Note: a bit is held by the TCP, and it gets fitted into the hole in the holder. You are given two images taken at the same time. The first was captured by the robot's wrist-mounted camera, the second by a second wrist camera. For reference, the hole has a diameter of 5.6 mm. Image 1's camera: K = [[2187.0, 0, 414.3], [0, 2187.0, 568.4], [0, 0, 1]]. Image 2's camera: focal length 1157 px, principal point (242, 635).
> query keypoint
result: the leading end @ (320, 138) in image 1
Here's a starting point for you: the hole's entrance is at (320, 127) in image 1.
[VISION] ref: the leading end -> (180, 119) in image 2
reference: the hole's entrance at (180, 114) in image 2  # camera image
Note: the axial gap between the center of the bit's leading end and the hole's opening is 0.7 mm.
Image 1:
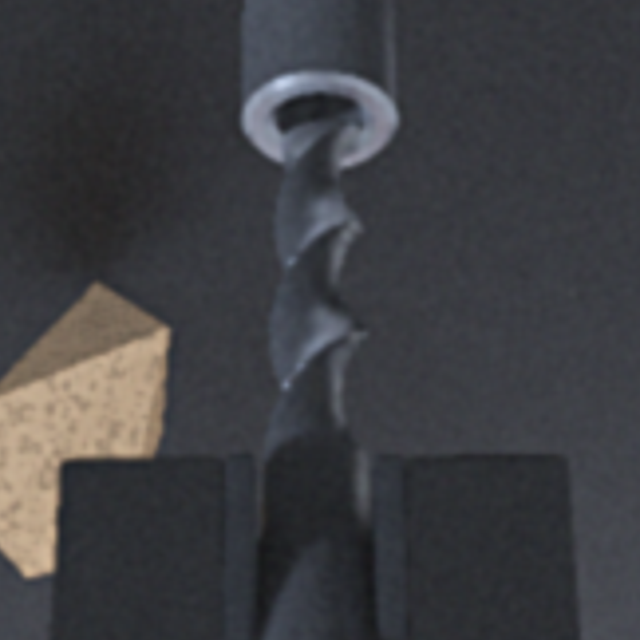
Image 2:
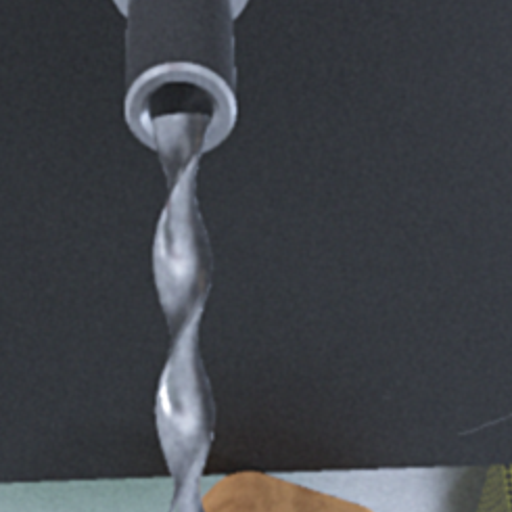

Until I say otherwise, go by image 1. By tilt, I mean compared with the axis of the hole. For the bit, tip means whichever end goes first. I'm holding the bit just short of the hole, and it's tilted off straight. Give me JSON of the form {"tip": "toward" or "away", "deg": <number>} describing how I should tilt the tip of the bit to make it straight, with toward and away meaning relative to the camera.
{"tip": "toward", "deg": 29}

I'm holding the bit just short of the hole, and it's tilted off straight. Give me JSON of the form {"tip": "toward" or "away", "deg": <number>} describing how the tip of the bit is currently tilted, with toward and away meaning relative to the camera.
{"tip": "away", "deg": 29}

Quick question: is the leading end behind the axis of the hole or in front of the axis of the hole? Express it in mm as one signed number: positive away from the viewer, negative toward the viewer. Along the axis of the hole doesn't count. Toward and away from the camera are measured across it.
0.2

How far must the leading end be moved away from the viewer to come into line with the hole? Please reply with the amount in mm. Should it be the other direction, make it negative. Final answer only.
-0.2
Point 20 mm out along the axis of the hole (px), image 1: (322, 416)
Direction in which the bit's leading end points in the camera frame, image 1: [-0.03, -0.57, 0.82]
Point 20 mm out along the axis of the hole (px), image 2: (181, 299)
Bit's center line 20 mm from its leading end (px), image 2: (184, 362)
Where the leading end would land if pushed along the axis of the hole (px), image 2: (180, 113)
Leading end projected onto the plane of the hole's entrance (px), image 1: (320, 128)
